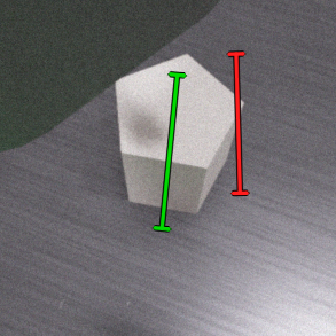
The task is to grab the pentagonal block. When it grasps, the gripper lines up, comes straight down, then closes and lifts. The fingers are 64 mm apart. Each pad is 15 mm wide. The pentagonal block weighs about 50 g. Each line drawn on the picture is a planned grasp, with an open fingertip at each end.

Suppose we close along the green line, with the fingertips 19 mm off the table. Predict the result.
It's held firmly, and lifts cleanly.
